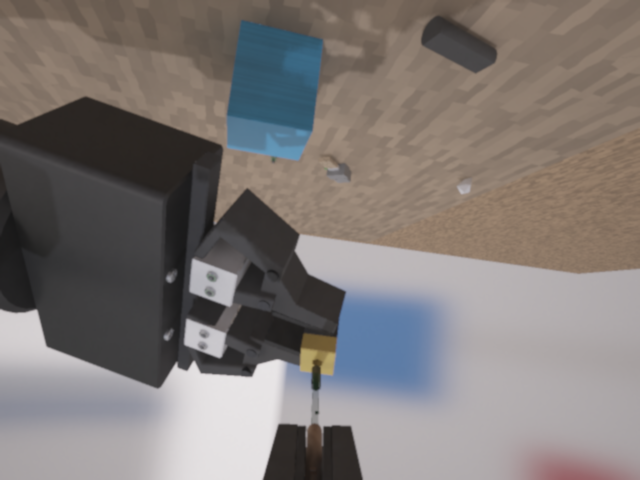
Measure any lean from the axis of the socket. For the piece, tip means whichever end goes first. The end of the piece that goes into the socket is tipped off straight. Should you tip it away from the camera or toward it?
toward

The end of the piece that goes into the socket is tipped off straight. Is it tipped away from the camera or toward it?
away

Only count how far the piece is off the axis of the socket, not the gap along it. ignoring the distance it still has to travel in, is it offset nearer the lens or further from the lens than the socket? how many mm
further from the lens, 1 mm

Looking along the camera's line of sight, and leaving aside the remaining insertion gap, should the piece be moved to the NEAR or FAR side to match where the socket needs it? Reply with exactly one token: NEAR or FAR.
NEAR

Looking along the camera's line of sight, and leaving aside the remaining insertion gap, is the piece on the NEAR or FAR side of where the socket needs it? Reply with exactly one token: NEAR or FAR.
FAR

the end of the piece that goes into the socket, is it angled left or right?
left
